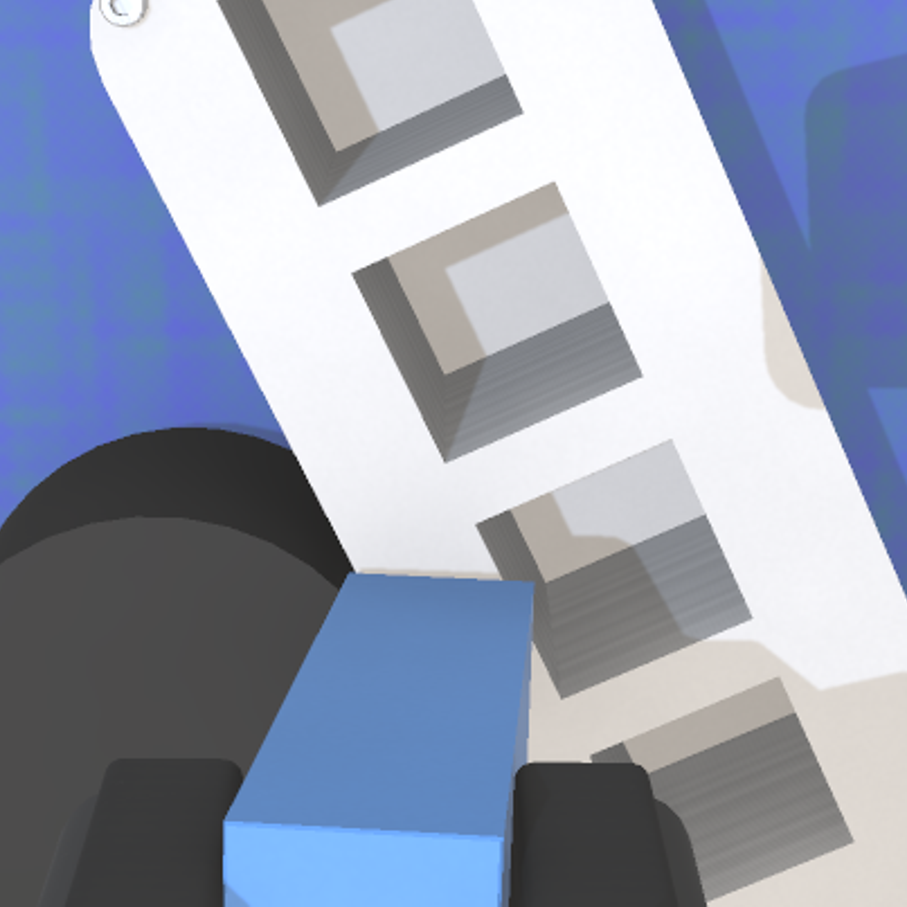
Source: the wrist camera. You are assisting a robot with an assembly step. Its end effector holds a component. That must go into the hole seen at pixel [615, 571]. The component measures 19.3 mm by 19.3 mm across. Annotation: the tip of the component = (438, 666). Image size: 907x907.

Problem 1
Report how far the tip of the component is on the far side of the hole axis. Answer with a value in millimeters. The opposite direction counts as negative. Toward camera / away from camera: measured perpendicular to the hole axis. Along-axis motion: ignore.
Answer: 6.2
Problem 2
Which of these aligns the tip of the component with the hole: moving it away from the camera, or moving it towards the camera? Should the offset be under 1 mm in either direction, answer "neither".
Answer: towards
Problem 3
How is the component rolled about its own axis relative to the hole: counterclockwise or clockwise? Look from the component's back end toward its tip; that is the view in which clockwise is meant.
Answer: clockwise
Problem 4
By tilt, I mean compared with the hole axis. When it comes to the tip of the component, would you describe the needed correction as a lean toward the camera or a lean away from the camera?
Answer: Toward
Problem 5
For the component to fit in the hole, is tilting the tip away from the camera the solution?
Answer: No
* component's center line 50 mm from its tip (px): (383, 871)
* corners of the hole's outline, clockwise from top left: (474, 524), (671, 438), (753, 618), (561, 699)
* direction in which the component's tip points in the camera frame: [0.06, -0.14, 0.99]
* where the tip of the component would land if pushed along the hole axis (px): (438, 644)
